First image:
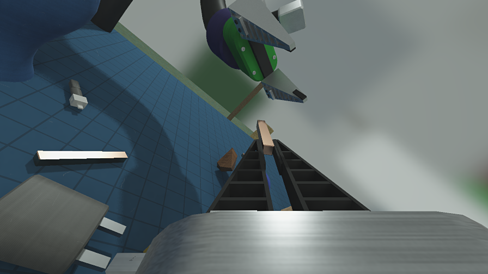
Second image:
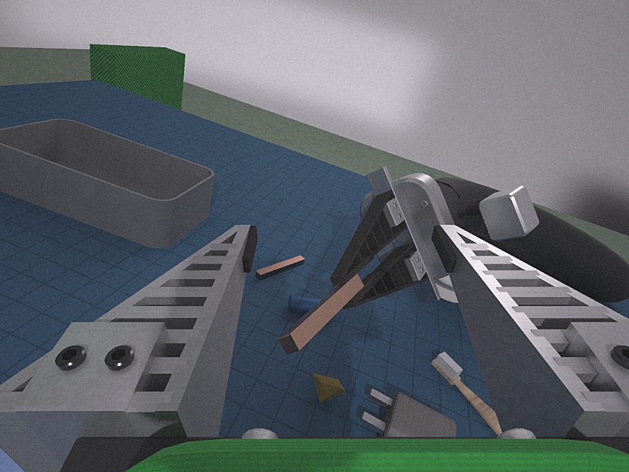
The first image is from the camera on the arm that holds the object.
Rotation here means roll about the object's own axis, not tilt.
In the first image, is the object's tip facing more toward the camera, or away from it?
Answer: Away

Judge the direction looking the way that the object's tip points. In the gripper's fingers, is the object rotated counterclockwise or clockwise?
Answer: Clockwise

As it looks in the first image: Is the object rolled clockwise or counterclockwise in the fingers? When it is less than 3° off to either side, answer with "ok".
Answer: Clockwise
